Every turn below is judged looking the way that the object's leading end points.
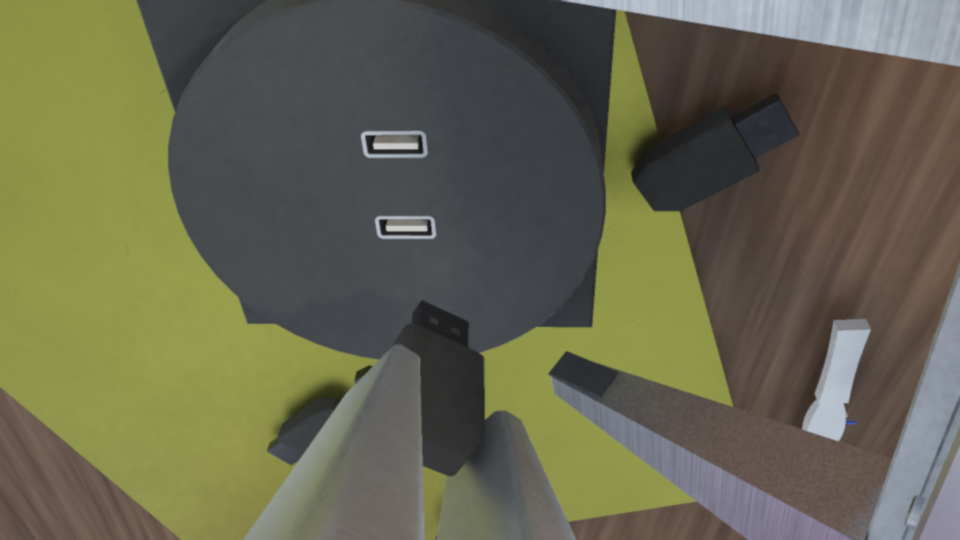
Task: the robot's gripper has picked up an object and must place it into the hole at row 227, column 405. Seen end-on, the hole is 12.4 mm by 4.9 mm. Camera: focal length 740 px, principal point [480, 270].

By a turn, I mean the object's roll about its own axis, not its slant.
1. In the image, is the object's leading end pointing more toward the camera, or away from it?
away
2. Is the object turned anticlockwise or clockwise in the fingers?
anticlockwise
